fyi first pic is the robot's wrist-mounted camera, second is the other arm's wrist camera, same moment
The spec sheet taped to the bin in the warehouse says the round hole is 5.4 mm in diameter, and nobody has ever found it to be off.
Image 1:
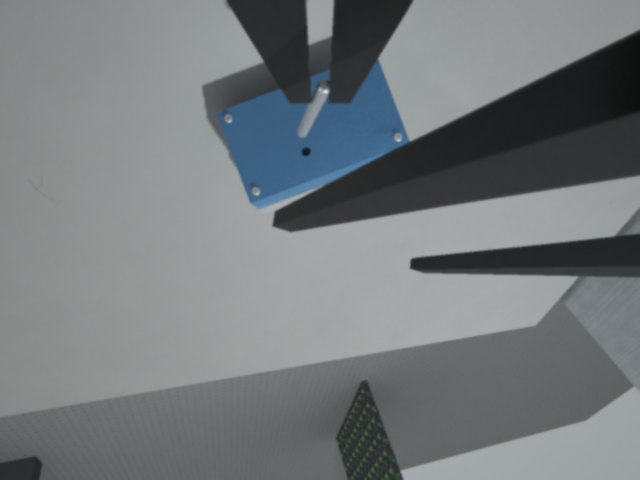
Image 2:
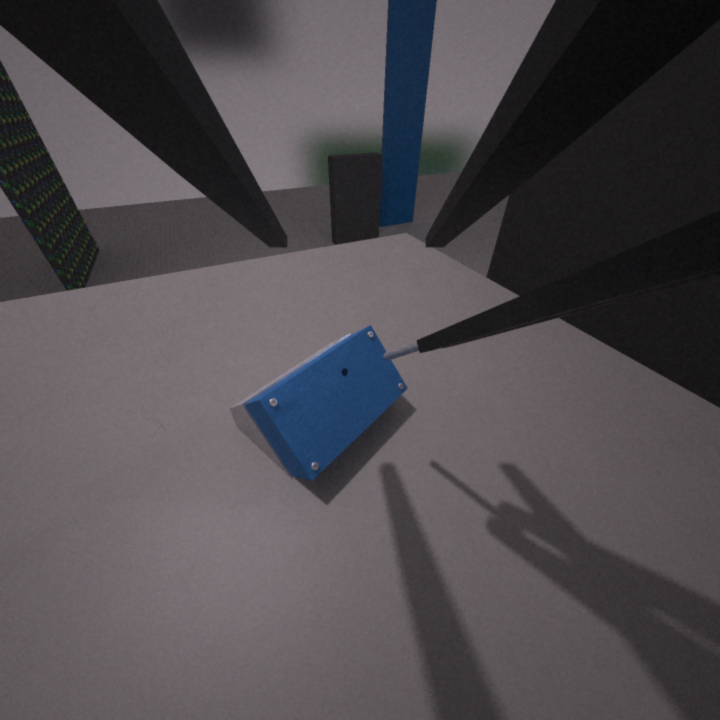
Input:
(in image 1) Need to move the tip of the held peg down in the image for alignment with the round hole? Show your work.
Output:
Tip at (301, 132), round hole at (305, 151)
Gap along the axis ≈ 42.8 mm
Pushed straight in, it lands at (305, 153)
Its miss has a component of 2.0 px down in the image
Scale that way ≈ 1.78 px/mm
Offset = 2.0 / 1.78 = 1.1 mm
Answer: no
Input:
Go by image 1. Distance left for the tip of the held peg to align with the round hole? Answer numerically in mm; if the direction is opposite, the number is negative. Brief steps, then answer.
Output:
Tip at (301, 132), round hole at (305, 151)
Gap along the axis ≈ 42.8 mm
Pushed straight in, it lands at (305, 153)
Its miss has a component of 0.6 px left
Scale that way ≈ 1.78 px/mm
Offset = 0.6 / 1.78 = 0.3 mm
Answer: -0.3
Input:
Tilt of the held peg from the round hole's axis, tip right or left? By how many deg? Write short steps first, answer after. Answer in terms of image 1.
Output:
Tip at (301, 132)
50 mm back along its center line: (322, 90)
If it were straight, that would be at (295, 92)
The difference has a component of 26.9 px right
At about 3.0 px/mm, that's 26.9 / 3.0 = 9.0 mm
Its back end leans asin(9.0 / 50) = 10° that way, so its tip points left
Answer: left, 10 degrees
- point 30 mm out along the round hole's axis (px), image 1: (303, 137)
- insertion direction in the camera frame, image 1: [0.00, 0.00, 1.00]
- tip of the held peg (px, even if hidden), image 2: (386, 356)
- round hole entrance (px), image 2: (345, 372)
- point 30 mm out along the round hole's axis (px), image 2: (372, 363)
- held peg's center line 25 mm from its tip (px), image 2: (412, 347)
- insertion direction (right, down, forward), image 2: [-0.56, 0.22, 0.80]
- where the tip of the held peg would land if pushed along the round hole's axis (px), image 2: (345, 370)
